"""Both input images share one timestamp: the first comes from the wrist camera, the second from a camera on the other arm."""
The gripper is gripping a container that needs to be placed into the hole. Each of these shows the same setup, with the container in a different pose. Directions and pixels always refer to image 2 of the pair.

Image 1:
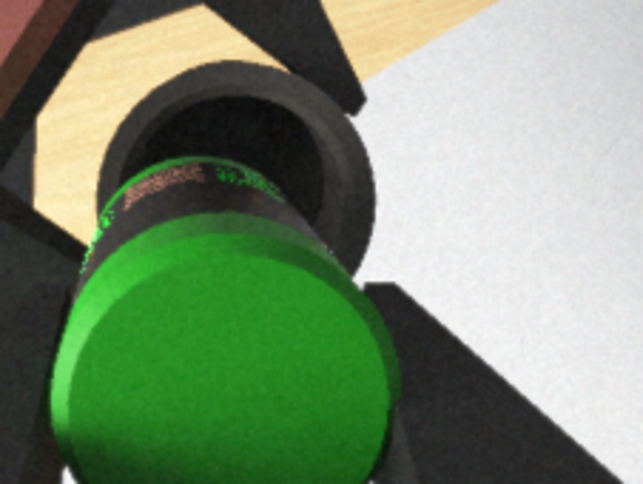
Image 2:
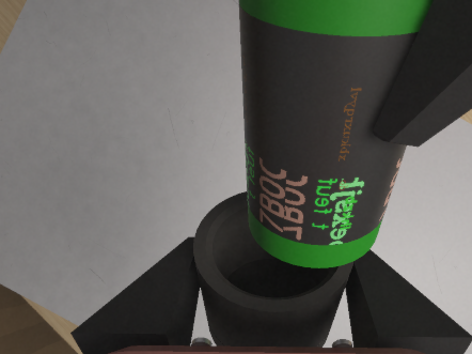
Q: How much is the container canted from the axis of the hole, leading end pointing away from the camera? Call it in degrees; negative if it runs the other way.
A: -3.3
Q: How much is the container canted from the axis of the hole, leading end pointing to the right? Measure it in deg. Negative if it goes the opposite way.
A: 1.7
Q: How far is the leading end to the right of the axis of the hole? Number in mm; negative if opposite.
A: 12

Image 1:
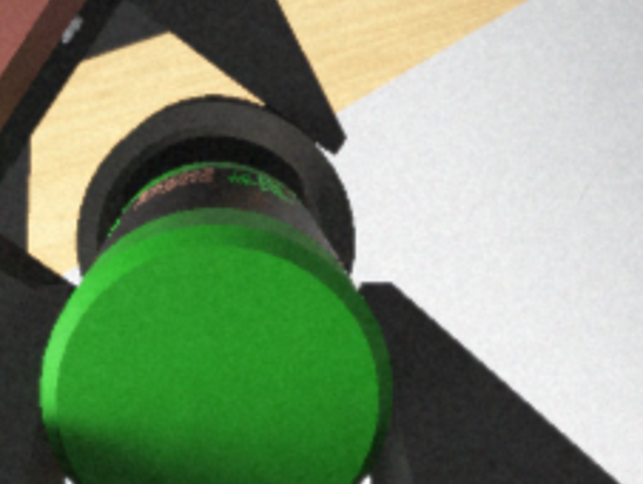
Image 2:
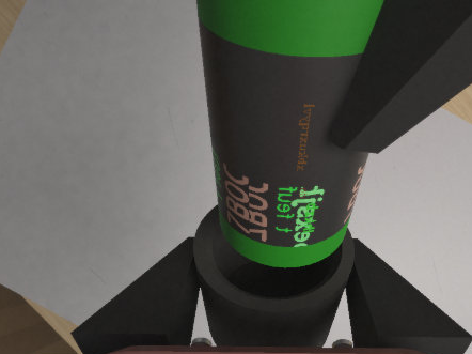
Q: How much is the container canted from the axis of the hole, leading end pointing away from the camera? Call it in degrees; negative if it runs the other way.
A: 0.0
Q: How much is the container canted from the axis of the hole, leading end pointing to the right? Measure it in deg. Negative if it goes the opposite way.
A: 0.0
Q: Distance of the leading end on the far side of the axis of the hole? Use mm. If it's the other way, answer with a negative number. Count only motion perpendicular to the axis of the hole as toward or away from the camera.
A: 2
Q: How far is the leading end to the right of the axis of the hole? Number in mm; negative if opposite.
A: 2

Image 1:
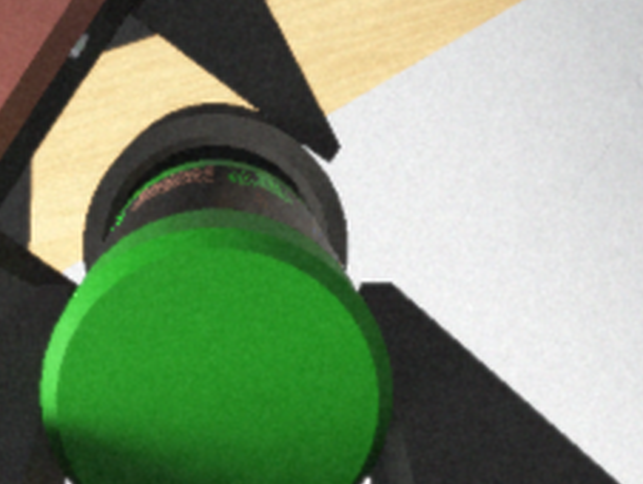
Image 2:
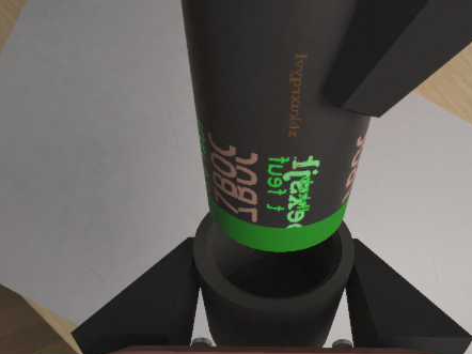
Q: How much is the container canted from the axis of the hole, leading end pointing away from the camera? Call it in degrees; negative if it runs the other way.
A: 0.0
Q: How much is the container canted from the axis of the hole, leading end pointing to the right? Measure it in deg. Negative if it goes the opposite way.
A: 0.0
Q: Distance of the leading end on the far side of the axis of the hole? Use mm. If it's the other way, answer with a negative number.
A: 0
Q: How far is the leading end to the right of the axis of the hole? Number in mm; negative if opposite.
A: 0

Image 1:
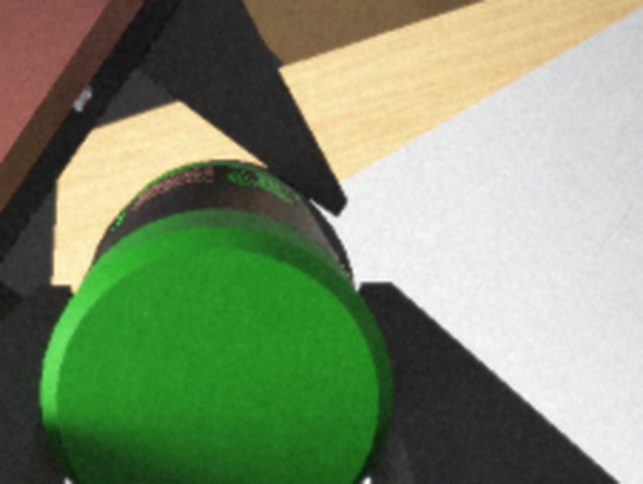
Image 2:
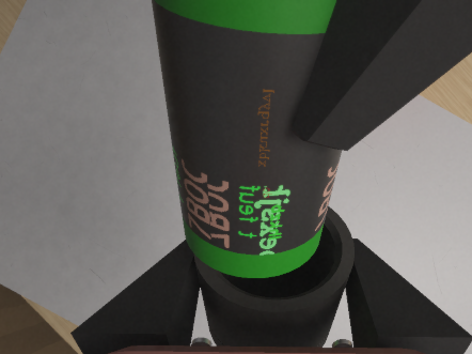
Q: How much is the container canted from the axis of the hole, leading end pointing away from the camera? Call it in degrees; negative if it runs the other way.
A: -3.6
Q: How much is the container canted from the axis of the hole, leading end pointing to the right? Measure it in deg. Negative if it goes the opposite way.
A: -2.2
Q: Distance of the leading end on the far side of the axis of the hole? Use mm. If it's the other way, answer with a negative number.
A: -6
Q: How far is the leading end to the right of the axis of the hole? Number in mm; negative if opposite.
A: -7

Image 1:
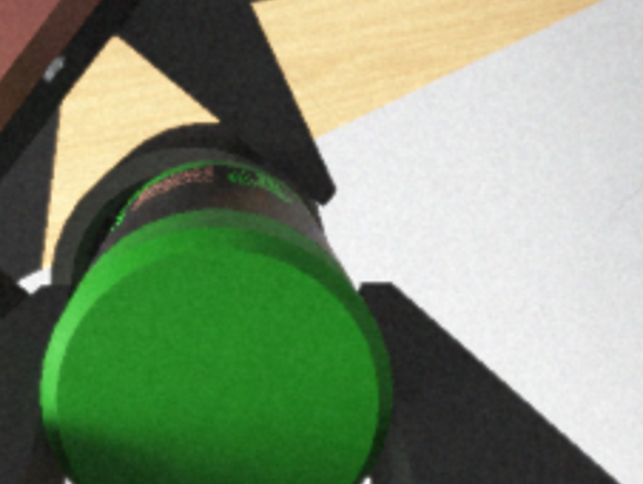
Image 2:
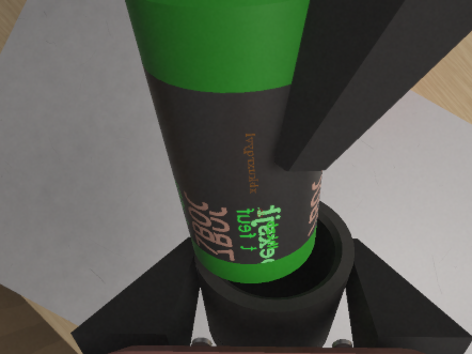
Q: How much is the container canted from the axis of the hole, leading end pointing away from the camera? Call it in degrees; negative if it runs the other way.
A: -1.4
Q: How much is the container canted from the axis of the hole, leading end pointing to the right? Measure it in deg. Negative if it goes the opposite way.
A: 3.2
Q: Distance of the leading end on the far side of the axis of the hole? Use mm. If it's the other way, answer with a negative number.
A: 0
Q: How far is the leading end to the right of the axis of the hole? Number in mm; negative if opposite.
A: -7

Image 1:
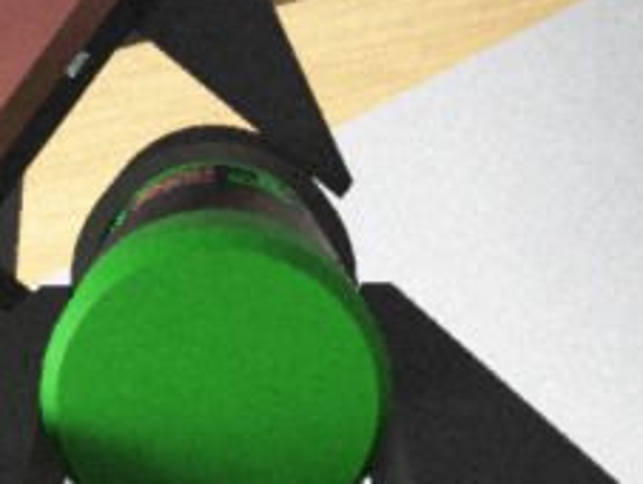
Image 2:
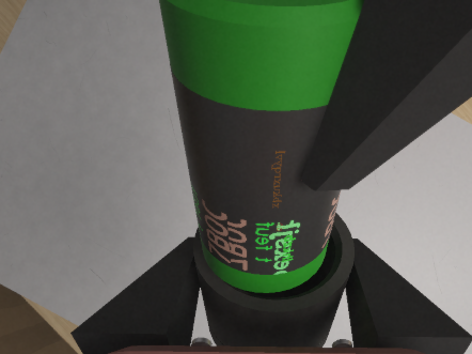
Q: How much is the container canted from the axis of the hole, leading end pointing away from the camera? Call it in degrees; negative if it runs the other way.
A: 0.0
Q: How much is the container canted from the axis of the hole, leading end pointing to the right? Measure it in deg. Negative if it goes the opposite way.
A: 0.0
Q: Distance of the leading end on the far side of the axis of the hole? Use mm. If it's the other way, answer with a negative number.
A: -2
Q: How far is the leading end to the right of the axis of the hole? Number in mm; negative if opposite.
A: -3
